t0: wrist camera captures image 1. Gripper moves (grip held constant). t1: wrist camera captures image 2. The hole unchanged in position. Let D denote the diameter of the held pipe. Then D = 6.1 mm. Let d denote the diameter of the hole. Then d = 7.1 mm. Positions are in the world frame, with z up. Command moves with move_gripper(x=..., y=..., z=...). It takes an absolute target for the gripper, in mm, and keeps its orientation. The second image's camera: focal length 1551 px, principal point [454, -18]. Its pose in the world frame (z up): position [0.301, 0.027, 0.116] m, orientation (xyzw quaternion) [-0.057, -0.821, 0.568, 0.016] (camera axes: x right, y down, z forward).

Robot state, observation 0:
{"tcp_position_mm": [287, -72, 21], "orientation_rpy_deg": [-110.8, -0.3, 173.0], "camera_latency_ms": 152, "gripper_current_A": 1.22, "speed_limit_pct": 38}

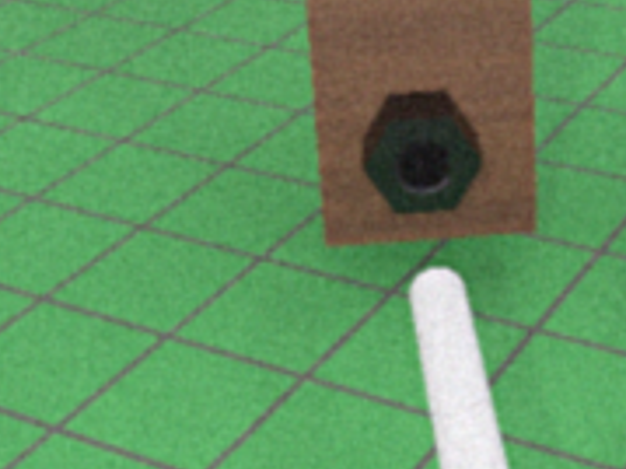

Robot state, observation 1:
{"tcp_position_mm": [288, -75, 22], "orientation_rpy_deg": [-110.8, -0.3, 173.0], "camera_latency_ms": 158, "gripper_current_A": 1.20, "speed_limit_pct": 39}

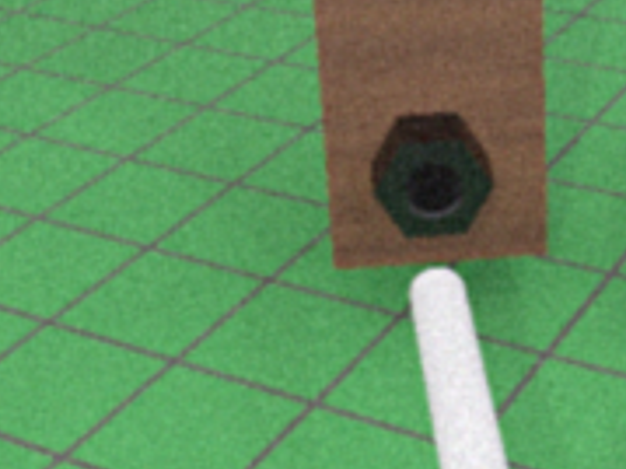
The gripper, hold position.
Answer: move_gripper(x=288, y=-75, z=22)
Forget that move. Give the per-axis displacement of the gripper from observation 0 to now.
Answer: [1, -3, 1]
